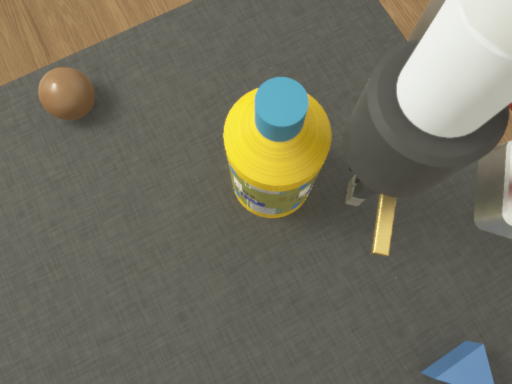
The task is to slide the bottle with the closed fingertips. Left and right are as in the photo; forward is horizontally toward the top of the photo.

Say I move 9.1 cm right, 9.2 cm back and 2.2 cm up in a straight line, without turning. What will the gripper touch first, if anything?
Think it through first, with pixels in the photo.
Path of the gripper's tip: (353, 194) to (494, 311)
Height above the table: 0.8 cm to 3.0 cm
Nothing is in the way.
Answer: Nothing
